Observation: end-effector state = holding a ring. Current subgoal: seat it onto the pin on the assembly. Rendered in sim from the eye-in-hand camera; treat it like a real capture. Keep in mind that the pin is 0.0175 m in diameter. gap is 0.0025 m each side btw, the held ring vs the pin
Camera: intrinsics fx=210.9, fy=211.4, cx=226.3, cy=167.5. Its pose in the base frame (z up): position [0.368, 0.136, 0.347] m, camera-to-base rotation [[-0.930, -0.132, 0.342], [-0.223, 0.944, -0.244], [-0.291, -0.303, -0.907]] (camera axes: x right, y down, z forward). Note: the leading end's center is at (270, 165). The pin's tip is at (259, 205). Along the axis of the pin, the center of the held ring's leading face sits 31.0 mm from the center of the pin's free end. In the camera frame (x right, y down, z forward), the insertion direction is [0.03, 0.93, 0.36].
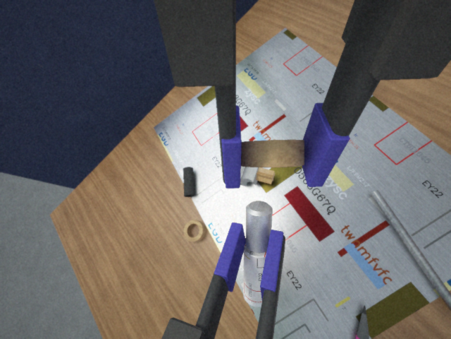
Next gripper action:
Tilt the ring's back end 3° to the right and 17° nearer to the camera, pivoting on its leading end. Move the ring 6 mm to the left and 7 mm further from the camera. Then guide it straight on.

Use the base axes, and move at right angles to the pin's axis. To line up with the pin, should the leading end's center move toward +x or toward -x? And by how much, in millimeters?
7 mm +x

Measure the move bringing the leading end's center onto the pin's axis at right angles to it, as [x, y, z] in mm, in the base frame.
[7.2, -3.7, -4.9]

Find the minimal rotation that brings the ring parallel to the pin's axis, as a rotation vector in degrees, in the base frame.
[-16, -4, -4]

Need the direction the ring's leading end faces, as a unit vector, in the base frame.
[-0.12, 0.92, -0.38]

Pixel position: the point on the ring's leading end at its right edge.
(303, 164)

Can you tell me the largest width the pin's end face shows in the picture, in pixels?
21

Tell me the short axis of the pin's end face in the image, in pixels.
11

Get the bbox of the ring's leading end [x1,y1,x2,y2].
[239, 163, 303, 167]

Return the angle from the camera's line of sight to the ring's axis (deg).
86

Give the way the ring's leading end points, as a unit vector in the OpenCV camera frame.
[0.02, 1.00, 0.08]

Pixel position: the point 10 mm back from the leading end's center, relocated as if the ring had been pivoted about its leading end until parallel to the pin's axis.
(271, 147)

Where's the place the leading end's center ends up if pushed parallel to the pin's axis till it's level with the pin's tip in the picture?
(268, 213)

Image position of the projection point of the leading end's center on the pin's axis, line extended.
(260, 160)
